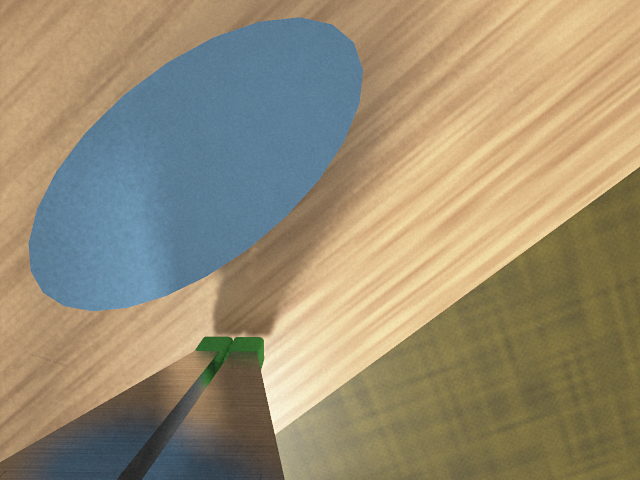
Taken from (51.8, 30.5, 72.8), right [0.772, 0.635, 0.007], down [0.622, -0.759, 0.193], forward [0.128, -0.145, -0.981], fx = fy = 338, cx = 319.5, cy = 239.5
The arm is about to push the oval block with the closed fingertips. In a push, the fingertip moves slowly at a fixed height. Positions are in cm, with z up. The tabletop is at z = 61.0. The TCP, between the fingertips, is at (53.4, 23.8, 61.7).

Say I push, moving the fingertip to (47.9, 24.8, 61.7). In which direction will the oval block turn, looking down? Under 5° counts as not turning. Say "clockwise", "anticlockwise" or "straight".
clockwise

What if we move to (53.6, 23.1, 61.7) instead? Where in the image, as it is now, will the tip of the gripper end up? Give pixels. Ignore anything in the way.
(226, 365)
